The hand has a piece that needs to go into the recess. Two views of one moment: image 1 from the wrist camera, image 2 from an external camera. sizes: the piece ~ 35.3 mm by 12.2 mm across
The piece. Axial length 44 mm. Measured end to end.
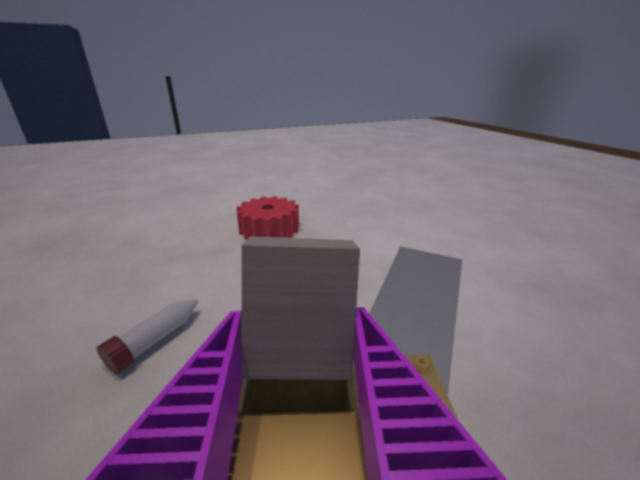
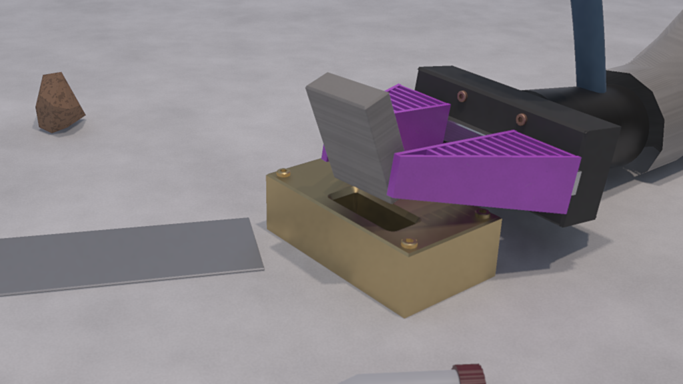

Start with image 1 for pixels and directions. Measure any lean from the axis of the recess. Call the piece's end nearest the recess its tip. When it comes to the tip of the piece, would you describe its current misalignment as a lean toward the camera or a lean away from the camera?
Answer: Toward

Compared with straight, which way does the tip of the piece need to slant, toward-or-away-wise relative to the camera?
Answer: Away from the camera

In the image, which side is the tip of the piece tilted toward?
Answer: Left

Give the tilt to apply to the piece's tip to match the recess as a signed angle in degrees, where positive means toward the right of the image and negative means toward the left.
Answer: +4°

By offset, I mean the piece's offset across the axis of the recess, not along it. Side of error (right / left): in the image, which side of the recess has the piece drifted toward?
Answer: Right

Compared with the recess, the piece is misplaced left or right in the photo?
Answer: Right

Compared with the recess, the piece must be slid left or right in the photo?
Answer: Left
